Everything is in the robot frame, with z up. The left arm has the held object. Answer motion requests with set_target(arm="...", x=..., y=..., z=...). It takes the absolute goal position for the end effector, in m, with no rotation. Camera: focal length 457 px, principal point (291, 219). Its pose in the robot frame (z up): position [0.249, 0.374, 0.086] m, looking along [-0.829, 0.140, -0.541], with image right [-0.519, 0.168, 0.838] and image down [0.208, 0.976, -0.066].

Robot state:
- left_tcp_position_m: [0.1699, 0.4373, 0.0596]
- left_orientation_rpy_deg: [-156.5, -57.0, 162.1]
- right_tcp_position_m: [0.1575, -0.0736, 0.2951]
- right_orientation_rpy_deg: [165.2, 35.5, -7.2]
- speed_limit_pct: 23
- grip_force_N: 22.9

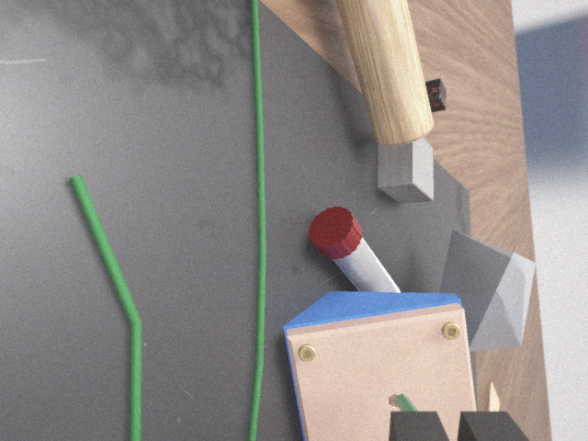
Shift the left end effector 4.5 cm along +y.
set_target(arm="left", x=0.1699, y=0.4823, z=0.0596)
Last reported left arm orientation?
[-156.5, -57.0, 162.1]
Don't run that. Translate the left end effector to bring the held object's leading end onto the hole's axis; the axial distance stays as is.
set_target(arm="left", x=0.1704, y=0.4429, z=0.0588)
